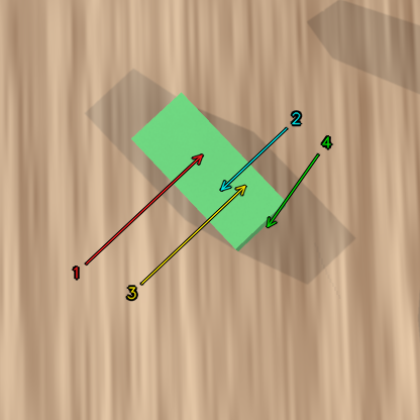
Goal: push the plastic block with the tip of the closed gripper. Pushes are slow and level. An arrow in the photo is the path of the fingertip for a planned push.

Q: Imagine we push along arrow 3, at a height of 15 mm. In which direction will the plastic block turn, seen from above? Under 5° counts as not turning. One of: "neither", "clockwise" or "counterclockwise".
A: counterclockwise
